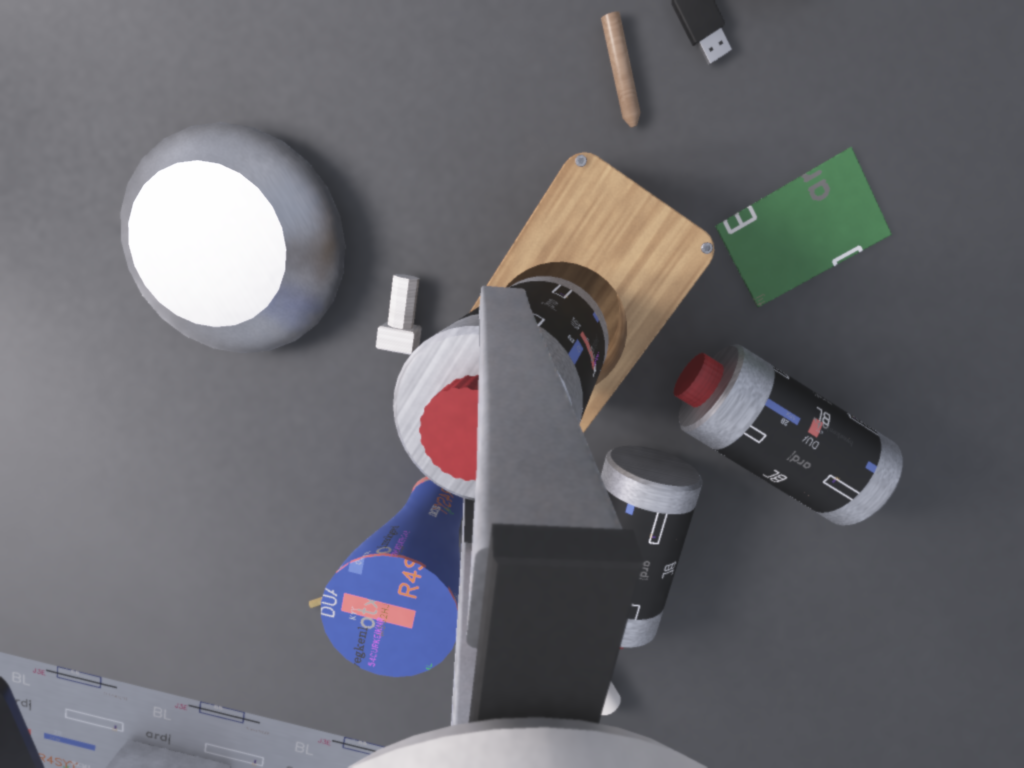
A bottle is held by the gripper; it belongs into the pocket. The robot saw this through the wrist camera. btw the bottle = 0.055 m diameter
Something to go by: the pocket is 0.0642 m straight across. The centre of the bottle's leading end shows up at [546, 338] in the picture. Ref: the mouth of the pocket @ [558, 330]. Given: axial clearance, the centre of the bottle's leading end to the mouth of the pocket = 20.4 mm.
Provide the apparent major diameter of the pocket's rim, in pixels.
137 px

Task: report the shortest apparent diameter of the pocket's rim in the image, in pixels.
133 px

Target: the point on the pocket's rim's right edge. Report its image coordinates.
[627, 331]

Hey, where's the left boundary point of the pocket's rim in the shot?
[490, 329]

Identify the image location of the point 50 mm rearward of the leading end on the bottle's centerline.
[520, 369]

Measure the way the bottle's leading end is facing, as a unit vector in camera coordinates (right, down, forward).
[0.24, -0.29, 0.93]

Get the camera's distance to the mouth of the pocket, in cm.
30.4 cm

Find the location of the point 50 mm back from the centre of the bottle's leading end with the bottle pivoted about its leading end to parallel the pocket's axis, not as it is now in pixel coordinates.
[541, 366]

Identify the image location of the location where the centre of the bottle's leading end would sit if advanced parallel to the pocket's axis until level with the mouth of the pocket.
[547, 329]

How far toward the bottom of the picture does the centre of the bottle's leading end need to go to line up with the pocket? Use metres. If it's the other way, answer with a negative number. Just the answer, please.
0.001

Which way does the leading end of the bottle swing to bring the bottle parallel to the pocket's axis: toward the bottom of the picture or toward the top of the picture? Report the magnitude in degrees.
down, 1 degree

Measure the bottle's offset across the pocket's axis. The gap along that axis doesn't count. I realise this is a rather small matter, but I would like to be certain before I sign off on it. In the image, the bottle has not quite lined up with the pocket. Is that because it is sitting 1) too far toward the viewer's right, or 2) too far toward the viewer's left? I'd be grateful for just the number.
2

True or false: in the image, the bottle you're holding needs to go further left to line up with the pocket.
False

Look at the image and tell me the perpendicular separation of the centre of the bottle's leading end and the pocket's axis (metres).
0.005 m
